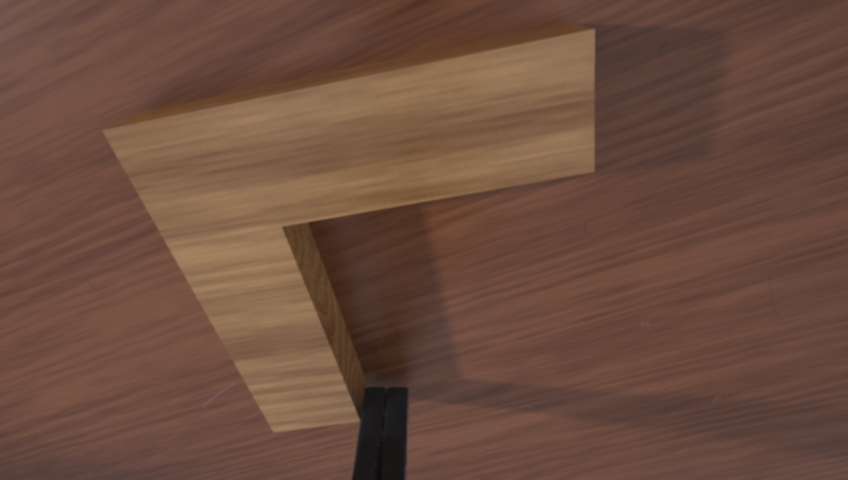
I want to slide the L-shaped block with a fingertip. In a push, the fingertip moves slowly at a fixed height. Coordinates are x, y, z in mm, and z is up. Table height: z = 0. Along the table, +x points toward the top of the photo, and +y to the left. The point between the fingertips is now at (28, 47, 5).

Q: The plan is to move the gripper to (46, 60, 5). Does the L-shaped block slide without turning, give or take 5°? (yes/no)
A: no
